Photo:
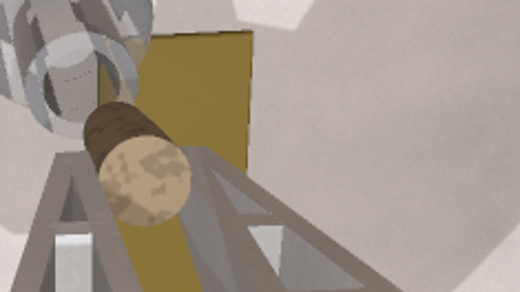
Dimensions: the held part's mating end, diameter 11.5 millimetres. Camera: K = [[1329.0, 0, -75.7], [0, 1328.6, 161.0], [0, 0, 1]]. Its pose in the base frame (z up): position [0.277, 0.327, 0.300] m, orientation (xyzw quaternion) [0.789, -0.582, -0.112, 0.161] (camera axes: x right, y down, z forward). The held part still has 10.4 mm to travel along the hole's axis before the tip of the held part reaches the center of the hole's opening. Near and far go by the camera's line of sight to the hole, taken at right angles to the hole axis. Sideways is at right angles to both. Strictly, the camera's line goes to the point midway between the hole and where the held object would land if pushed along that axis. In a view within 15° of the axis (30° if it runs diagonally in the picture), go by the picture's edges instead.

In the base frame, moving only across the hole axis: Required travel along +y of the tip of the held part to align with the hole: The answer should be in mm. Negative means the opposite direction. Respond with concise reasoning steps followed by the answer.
Move right ≈ -2.3 mm, along [0.63, -0.77, 0.00]
Move to the far side ≈ -5.1 mm, along [-0.77, -0.63, 0.00]
y: -2.3 × -0.77 + -5.1 × -0.63 = 5.0 mm
=> 5.0

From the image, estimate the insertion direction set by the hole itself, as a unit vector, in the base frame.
[0.00, 0.00, -1.00]

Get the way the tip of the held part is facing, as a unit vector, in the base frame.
[-0.13, -0.06, -0.99]

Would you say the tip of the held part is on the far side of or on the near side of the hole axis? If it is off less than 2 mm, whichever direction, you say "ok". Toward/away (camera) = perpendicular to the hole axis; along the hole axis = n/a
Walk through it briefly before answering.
Tip at (115,133), hole at (81,86)
Gap along the axis ≈ 10.4 mm
Pushed straight in, it lands at (106,109)
Its miss has a component of 30.4 px to the far side
Scale that way ≈ 5.96 px/mm
Offset = 30.4 / 5.96 = 5.1 mm
=> Far side

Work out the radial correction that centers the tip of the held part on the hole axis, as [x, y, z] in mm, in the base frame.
[2.5, 5.0, 0.0]

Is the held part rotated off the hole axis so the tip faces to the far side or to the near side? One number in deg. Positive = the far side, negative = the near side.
8

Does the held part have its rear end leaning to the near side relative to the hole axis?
Yes

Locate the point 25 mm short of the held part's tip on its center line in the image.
(142,176)

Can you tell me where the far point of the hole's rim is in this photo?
(94,120)

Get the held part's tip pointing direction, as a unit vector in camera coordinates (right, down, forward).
[0.00, -0.25, 0.97]
